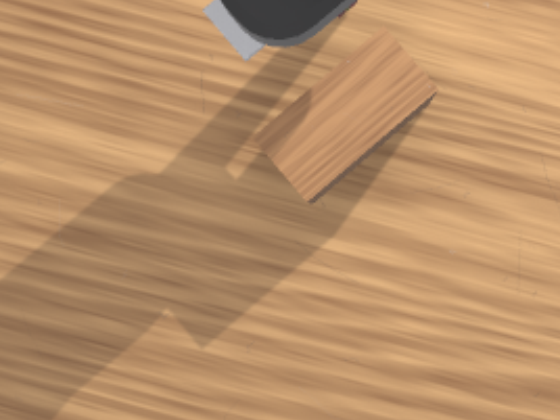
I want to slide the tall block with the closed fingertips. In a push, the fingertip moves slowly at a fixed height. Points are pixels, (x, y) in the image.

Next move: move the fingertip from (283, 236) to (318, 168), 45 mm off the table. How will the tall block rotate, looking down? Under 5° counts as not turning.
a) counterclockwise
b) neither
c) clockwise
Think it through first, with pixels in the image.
In the image, it goes mostly up.
The center of mass is at (346, 119).
The push's line passes through the center of mass.
Pushing up, through the center of mass, slides it with almost no turn.
Answer: b
